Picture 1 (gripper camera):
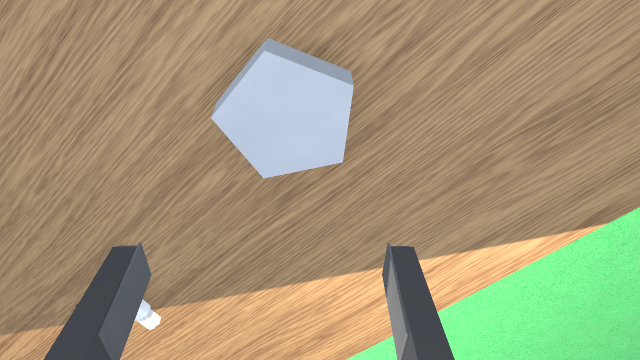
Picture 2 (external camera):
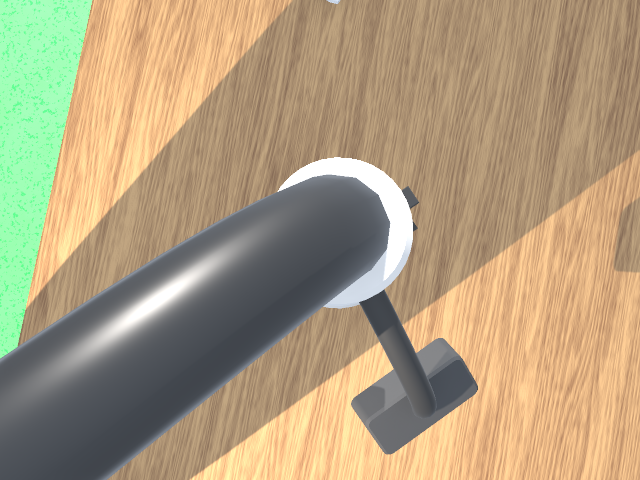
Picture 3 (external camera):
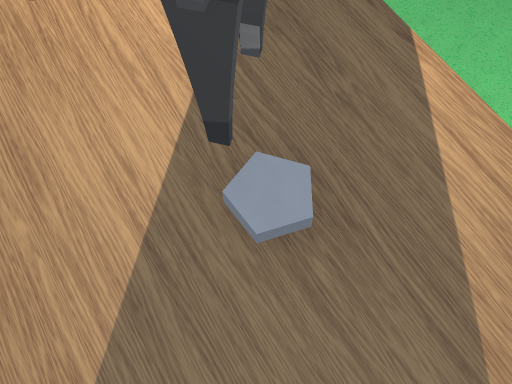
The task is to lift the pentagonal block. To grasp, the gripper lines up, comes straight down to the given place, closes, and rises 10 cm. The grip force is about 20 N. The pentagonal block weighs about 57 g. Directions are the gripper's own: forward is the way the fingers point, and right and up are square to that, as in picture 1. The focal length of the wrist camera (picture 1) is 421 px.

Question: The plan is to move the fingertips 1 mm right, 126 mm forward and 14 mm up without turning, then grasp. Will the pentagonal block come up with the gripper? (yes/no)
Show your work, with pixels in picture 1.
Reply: Open fingertips: (221, 41) and (352, 44)
Their height above the table: 5 mm
Way in: clear.
The fingers overlap it by 12 mm from their tips.
They only catch its edge, so the first finger pushes it aside.
Answer: no

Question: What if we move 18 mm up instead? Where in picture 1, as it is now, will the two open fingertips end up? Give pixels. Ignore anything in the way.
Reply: (129, 207) and (393, 208)

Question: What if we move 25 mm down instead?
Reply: (165, 316) and (374, 315)

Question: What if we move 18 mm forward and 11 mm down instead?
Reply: (171, 240) and (372, 241)

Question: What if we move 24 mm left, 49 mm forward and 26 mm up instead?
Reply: (98, 85) and (298, 88)

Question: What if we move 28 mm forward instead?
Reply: (173, 192) and (371, 193)

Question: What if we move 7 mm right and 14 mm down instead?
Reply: (184, 291) and (404, 291)

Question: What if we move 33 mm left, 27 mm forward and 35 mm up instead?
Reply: (18, 88) and (262, 91)
